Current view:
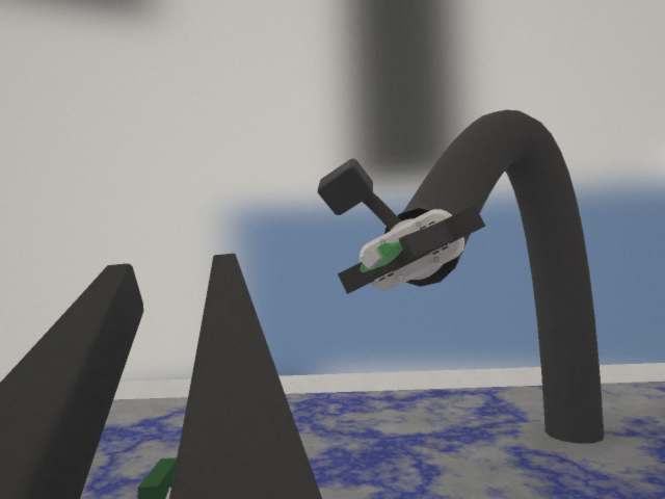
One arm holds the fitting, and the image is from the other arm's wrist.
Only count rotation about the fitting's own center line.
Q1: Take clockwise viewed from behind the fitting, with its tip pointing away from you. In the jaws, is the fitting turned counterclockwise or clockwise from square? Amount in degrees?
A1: 15° clockwise
